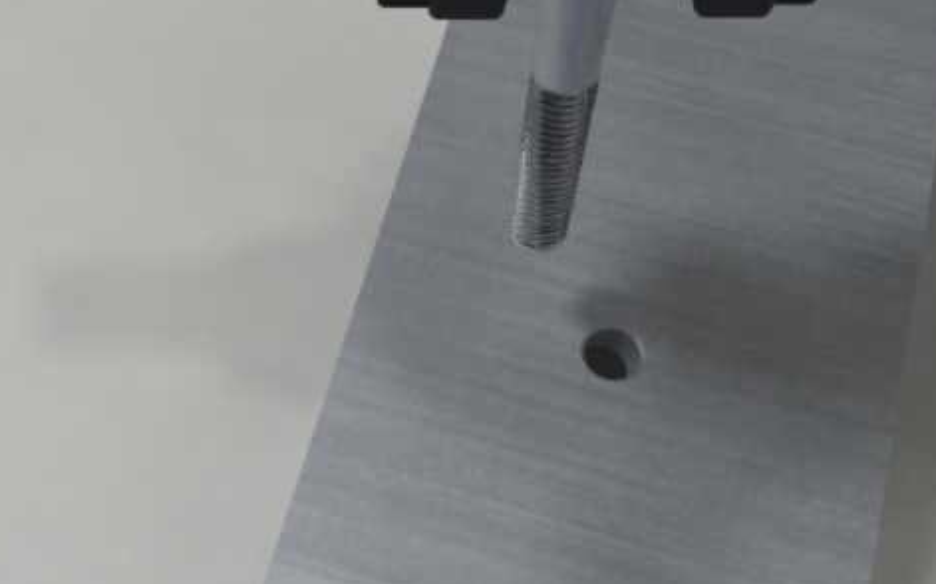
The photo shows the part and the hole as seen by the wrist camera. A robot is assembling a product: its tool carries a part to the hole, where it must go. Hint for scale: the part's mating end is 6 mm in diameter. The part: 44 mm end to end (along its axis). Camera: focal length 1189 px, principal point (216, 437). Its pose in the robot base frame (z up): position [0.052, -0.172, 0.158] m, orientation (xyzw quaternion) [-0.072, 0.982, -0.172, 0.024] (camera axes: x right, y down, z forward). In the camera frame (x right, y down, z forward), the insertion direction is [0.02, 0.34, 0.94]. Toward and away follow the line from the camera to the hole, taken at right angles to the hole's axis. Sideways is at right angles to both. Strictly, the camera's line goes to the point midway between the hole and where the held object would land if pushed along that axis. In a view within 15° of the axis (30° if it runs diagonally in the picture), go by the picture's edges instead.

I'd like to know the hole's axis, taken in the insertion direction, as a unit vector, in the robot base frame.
[0.00, 0.00, -1.00]
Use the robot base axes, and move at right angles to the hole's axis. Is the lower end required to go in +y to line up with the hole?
yes
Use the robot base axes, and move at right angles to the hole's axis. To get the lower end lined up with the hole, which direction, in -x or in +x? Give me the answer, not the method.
-x
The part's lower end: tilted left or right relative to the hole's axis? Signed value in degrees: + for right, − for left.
9
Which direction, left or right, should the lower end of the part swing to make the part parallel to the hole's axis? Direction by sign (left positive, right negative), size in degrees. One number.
9
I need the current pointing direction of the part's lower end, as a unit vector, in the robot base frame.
[-0.13, 0.11, -0.99]
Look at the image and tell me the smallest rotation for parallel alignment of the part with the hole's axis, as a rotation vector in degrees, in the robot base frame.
[-6, -7, 0]
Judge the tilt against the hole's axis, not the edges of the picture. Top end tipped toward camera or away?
away
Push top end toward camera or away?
toward
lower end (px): (538, 230)
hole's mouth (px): (613, 352)
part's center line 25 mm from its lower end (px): (569, 51)
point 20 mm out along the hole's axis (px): (672, 269)
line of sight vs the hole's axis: 29°
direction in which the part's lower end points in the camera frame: [0.13, 0.45, 0.88]
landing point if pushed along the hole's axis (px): (507, 297)
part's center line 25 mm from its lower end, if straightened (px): (607, 79)
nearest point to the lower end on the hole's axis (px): (657, 289)
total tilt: 10°
